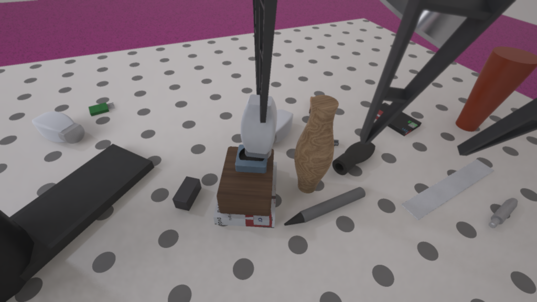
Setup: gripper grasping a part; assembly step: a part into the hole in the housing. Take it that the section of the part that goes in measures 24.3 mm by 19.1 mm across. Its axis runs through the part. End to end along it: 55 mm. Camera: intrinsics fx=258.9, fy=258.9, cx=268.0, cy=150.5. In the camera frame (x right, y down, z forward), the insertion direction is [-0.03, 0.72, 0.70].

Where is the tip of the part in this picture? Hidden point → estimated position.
(258, 152)
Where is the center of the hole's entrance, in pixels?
(252, 155)
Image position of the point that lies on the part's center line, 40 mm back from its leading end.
(259, 116)
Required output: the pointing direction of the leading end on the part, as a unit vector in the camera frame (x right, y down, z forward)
[-0.06, 0.76, 0.65]
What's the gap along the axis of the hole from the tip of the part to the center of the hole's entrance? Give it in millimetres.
3 mm
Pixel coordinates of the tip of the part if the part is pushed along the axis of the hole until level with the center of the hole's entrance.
(258, 155)
